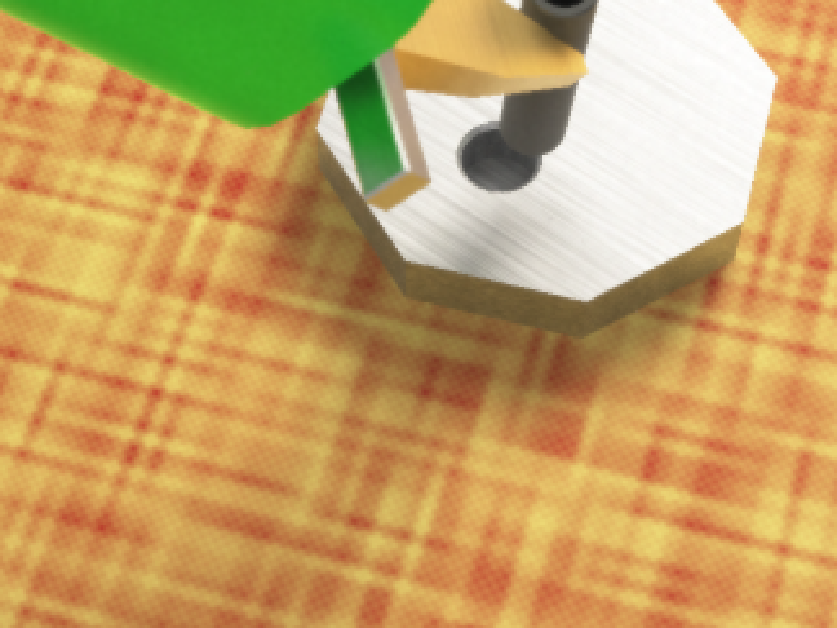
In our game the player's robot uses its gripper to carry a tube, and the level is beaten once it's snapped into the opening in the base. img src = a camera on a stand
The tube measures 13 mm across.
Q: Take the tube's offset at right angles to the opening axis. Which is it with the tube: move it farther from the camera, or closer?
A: Move it farther from the camera, 1.3 mm.
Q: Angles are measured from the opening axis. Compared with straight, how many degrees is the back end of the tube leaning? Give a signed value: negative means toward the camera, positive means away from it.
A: -11°
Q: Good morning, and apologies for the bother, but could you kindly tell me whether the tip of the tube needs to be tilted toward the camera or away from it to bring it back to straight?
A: Toward
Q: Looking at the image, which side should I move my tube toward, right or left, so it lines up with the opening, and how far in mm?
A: Left, 6.1 mm
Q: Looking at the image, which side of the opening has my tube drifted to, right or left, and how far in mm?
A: Right, 6.1 mm
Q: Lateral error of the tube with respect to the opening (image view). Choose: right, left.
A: Right
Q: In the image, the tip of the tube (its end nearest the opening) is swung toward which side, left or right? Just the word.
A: left
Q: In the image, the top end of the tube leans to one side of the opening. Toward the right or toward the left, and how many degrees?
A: Toward the right, 3°
